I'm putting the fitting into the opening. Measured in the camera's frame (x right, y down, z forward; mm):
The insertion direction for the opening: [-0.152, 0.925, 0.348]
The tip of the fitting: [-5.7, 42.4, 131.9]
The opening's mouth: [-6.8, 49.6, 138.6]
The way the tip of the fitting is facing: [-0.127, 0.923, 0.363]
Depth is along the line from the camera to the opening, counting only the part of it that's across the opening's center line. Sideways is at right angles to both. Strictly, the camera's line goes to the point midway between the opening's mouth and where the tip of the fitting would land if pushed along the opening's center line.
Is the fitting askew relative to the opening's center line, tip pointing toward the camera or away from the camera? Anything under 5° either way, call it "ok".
ok
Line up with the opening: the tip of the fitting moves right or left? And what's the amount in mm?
0.1 mm right
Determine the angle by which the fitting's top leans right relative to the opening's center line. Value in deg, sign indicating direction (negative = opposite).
-1
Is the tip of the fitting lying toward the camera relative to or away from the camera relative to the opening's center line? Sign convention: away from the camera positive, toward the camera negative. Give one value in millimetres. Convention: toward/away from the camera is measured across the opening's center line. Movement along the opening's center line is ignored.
-3.7
